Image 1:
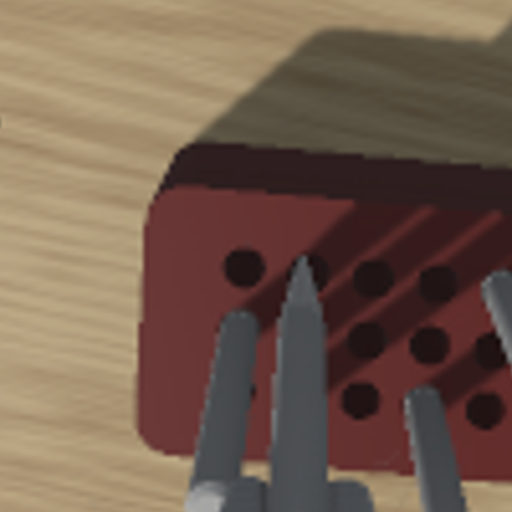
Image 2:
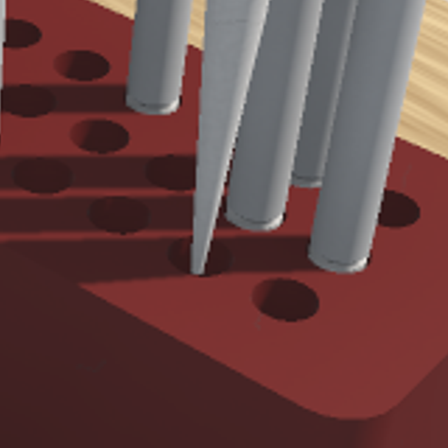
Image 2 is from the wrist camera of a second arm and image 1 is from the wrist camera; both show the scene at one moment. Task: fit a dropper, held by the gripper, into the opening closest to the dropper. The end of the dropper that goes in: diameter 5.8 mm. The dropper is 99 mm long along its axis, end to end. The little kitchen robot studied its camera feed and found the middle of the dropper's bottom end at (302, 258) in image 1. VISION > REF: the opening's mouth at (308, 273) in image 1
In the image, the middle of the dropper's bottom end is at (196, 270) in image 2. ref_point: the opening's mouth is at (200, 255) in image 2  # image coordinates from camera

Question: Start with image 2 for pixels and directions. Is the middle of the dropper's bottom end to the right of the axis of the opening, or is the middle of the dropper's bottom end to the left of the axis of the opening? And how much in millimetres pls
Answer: Left, 0.1 mm

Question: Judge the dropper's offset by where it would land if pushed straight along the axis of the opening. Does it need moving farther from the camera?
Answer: Yes.

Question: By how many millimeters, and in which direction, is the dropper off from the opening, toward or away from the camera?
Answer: 2.6 mm toward the camera
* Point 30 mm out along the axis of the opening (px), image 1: (308, 333)
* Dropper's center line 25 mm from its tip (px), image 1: (301, 305)
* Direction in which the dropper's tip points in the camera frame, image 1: [0.00, -0.33, 0.95]
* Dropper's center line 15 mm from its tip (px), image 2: (215, 147)
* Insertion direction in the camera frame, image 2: [-0.03, 0.78, 0.62]
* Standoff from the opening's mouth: 0.2 mm
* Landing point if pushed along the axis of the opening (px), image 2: (196, 271)
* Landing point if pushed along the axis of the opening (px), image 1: (302, 258)
